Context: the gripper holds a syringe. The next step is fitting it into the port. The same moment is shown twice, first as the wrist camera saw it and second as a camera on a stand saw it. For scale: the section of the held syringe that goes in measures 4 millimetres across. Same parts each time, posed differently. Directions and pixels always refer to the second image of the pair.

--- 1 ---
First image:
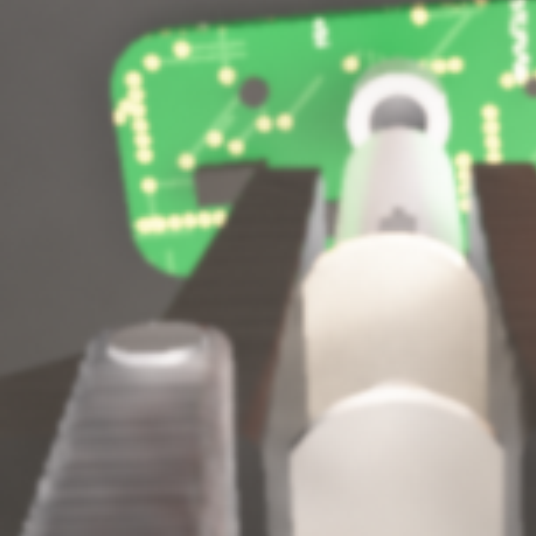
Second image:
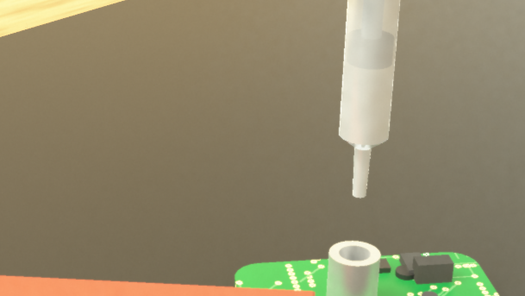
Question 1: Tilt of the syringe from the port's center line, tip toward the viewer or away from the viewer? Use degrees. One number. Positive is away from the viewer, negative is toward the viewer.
0
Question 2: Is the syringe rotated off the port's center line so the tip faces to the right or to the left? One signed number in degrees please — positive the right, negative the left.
0
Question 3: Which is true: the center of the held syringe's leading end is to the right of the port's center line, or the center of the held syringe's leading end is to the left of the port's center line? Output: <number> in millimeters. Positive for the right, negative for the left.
0.0

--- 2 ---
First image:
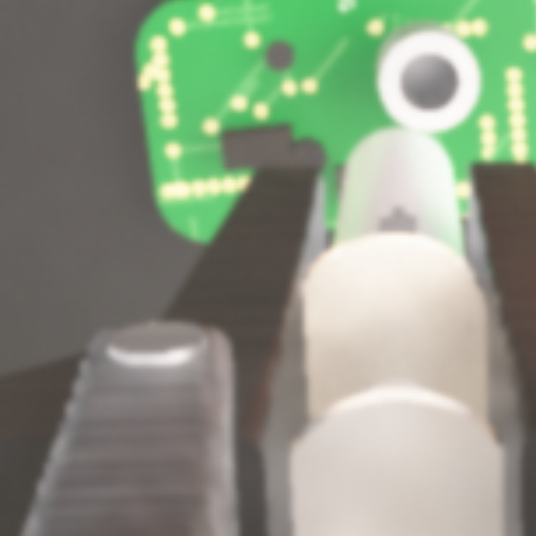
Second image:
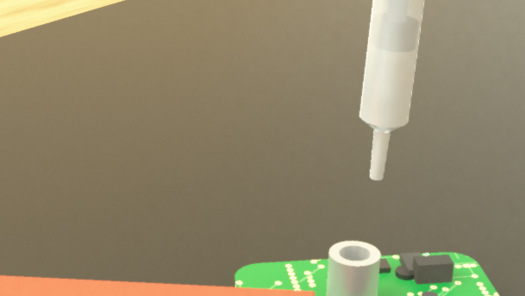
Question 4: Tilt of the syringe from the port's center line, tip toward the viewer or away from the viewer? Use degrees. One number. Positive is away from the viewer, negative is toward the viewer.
-1
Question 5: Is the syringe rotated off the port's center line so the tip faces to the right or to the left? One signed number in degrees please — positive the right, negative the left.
-2
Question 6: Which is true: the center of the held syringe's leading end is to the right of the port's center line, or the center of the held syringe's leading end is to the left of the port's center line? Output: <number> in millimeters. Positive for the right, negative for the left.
3.8

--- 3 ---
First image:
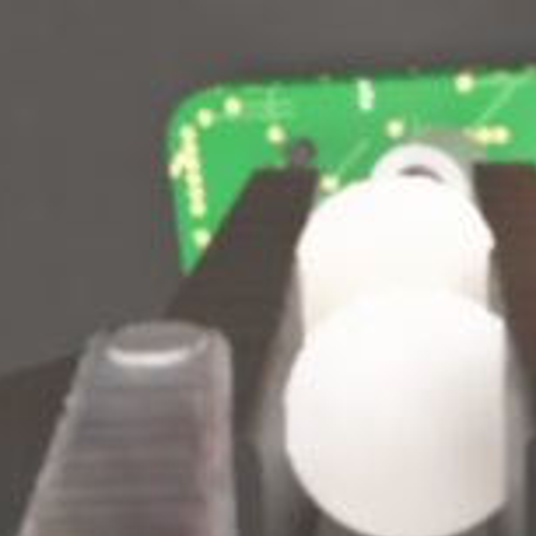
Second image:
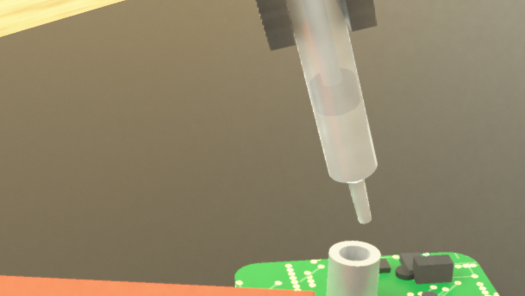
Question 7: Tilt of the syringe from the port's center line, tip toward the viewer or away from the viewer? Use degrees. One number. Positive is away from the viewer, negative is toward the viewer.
11
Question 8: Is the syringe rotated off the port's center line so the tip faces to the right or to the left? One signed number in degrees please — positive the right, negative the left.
14
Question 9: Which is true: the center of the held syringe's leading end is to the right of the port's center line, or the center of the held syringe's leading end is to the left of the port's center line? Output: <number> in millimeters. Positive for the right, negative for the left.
1.9

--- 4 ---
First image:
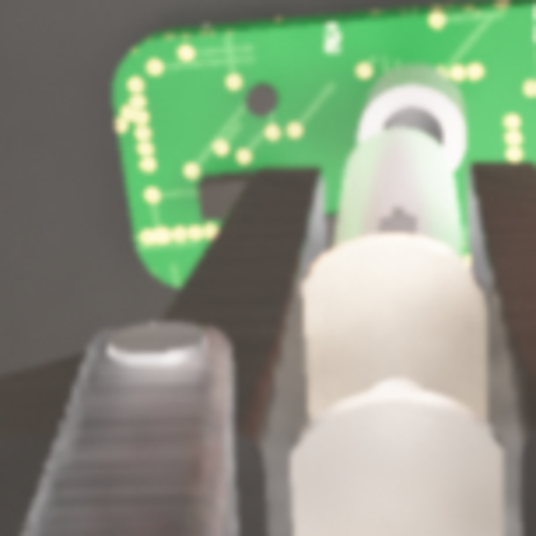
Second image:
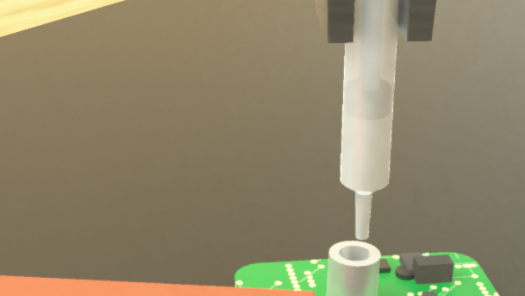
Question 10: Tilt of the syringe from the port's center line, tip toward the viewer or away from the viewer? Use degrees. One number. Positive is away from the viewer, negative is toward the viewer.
2
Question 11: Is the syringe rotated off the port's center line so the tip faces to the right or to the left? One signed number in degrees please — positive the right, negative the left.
2
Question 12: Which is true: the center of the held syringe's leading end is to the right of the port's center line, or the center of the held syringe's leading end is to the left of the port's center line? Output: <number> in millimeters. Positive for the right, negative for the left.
1.4

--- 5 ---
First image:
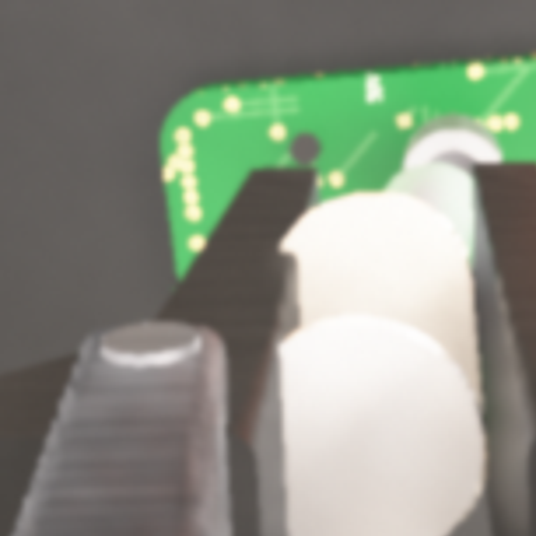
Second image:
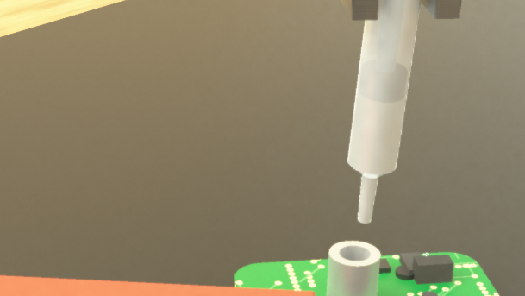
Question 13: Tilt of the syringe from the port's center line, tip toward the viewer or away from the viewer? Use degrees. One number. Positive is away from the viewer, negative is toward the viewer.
3
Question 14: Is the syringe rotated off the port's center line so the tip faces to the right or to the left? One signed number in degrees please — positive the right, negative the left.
-3
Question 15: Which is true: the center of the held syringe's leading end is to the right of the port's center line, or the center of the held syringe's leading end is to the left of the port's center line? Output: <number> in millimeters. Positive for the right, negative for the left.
1.7
